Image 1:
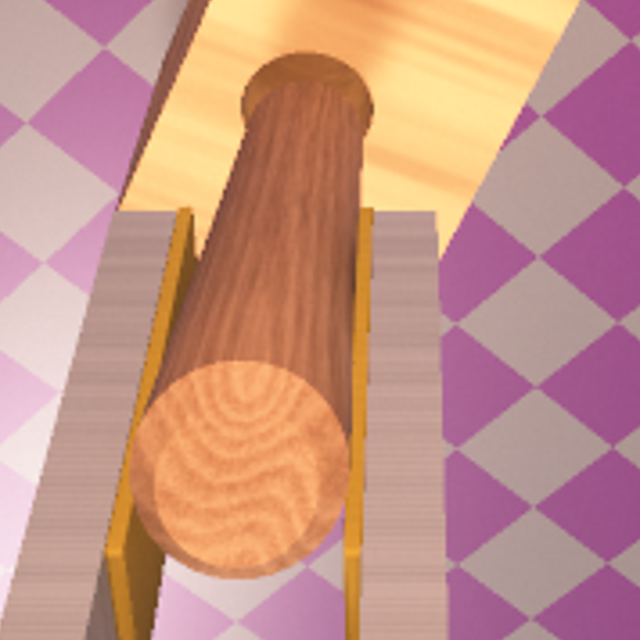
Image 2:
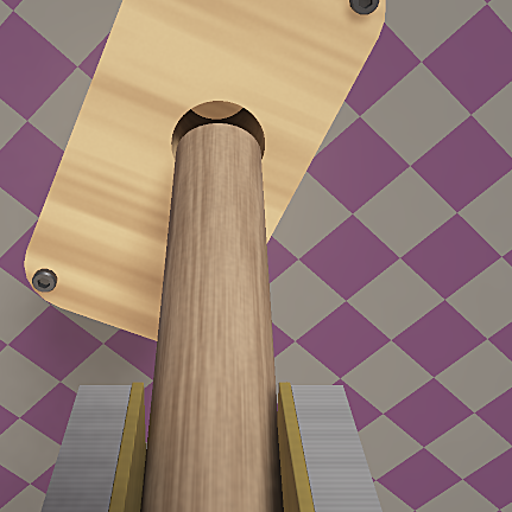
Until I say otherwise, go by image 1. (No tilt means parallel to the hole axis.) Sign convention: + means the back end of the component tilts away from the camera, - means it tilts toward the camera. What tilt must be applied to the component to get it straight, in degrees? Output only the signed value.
+19.4

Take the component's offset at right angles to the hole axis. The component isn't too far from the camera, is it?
Yes, it is.

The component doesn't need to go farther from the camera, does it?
No, it doesn't.
